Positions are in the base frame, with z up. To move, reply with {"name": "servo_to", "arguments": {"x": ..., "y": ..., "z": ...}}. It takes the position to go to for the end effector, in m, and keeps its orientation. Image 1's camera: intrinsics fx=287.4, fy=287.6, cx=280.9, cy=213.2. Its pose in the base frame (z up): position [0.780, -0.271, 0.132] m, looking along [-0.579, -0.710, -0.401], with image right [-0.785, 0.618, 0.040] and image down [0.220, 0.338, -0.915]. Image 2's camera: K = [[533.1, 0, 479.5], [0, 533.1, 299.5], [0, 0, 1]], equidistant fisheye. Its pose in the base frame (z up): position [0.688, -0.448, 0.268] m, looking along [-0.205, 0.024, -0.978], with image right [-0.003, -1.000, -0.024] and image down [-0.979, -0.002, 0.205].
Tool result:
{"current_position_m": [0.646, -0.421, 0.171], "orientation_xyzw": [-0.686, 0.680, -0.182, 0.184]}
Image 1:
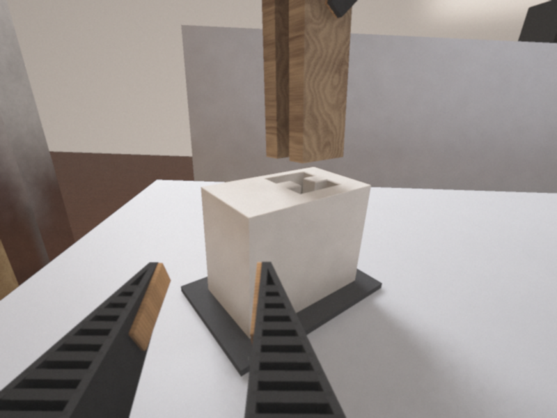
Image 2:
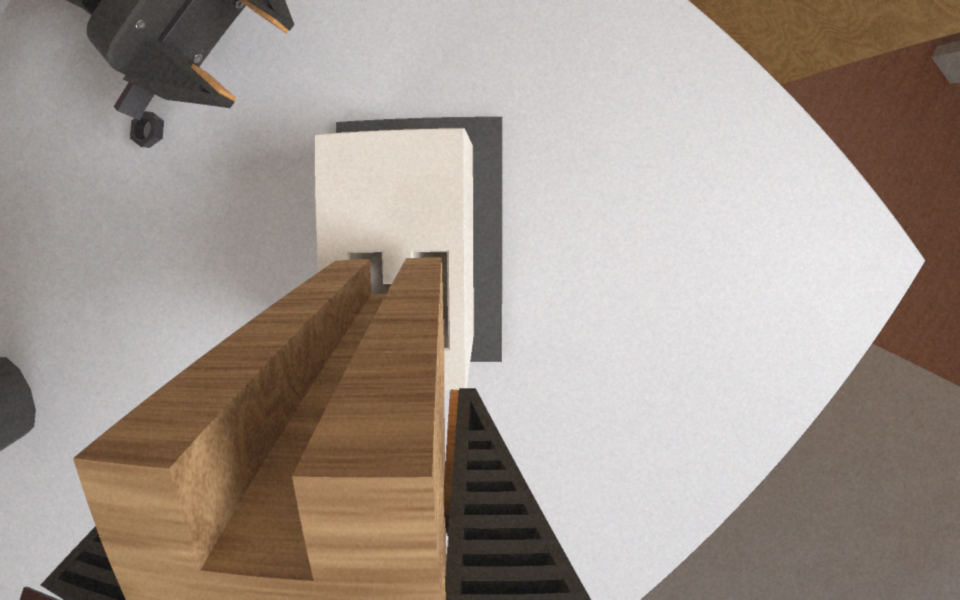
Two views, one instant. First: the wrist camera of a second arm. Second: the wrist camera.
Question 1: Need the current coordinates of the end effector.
[0.646, -0.421, 0.171]
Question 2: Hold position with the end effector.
{"name": "servo_to", "arguments": {"x": 0.646, "y": -0.421, "z": 0.171}}
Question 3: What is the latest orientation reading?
[-0.686, 0.680, -0.182, 0.184]
